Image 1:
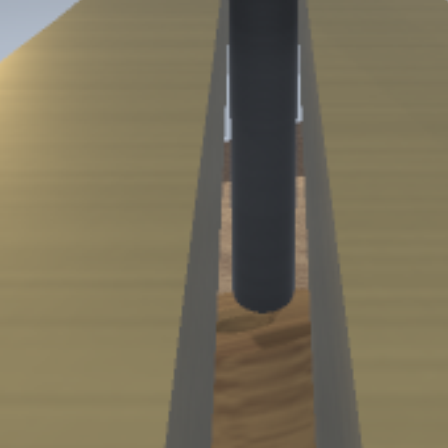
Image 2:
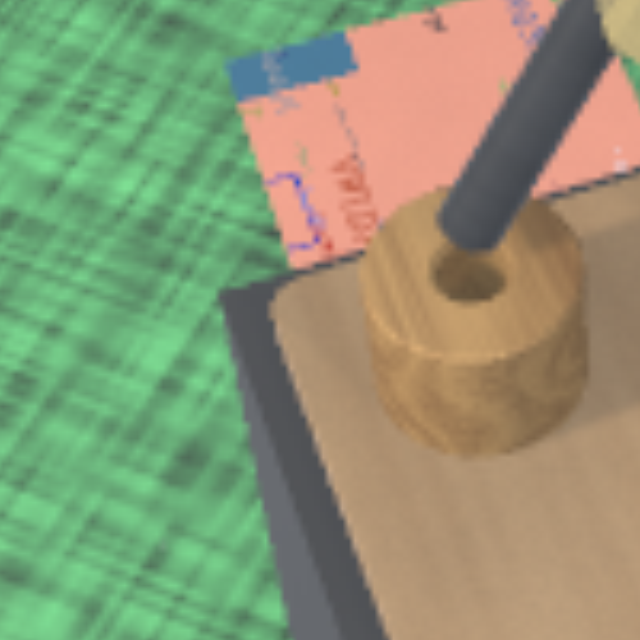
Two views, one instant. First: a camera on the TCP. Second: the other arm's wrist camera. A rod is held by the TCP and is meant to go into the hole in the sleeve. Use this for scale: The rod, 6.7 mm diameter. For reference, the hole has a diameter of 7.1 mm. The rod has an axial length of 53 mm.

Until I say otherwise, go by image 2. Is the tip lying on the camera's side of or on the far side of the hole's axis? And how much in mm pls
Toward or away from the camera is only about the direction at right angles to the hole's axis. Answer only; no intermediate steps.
Far side, 3 mm
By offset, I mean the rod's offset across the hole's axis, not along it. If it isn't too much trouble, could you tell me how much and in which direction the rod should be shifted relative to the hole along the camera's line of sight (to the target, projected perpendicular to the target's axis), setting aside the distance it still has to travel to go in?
3 mm toward the camera
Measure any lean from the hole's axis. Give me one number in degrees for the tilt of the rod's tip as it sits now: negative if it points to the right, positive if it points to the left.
+28°
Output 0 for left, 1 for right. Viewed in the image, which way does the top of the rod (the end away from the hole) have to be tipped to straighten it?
0
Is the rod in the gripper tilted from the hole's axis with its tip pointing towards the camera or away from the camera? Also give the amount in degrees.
Towards, 8 deg
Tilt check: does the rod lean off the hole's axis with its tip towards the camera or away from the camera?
Towards
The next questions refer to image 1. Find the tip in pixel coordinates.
(263, 289)
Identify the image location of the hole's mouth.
(241, 318)
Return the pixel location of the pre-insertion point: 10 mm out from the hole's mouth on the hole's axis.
(229, 224)
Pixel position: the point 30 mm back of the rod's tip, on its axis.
(263, 50)
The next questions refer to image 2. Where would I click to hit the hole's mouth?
(471, 268)
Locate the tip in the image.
(468, 228)
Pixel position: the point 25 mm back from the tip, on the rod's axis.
(580, 41)
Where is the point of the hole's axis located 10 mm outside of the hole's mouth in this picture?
(465, 203)
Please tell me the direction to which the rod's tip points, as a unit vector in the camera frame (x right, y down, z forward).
[-0.42, 0.69, 0.59]
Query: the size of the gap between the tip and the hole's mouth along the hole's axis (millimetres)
3 mm
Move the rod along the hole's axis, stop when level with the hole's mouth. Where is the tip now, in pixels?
(470, 246)
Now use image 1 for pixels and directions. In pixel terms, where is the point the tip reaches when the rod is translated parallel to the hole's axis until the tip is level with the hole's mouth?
(266, 315)
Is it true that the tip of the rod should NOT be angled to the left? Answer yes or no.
yes
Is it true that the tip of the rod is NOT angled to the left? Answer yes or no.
no
